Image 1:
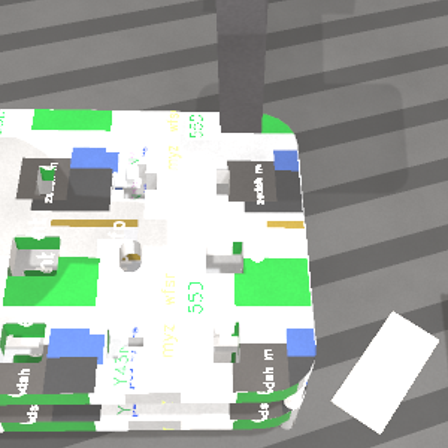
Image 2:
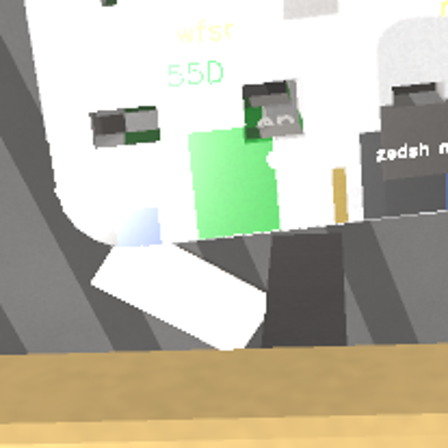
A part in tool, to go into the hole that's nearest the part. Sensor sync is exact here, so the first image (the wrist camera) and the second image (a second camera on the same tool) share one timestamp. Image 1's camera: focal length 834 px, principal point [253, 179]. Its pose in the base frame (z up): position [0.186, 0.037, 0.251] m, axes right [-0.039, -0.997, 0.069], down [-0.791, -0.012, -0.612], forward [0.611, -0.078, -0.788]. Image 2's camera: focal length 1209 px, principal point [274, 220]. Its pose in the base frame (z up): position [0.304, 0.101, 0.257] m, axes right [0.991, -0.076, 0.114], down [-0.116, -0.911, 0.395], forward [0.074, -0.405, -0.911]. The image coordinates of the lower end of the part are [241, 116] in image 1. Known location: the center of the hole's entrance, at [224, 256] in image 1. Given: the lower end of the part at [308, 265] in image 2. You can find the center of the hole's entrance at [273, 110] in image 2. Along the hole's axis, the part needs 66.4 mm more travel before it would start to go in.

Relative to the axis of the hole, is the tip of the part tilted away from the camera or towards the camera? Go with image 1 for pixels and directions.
away
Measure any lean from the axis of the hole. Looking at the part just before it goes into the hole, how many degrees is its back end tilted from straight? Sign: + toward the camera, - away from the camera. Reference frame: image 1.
+9°
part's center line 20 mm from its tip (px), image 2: [306, 326]
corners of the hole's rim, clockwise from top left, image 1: [206, 240], [242, 241], [243, 272], [206, 272]
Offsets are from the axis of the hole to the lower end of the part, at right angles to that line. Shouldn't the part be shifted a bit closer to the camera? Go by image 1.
No
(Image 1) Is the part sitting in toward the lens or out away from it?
in
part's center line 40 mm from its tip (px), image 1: [241, 4]
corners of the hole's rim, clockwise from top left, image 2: [241, 85], [300, 79], [304, 134], [246, 141]
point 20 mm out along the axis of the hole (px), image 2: [286, 145]
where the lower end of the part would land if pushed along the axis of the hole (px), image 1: [228, 263]
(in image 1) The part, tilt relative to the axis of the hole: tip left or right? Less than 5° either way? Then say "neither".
neither
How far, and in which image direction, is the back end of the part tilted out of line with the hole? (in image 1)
2° to the left
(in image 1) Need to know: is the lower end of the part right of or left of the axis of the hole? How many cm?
right, 0.13 cm
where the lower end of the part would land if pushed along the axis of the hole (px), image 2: [260, 117]
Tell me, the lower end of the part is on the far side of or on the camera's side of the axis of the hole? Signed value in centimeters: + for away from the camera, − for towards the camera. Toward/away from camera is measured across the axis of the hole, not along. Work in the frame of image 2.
0.05
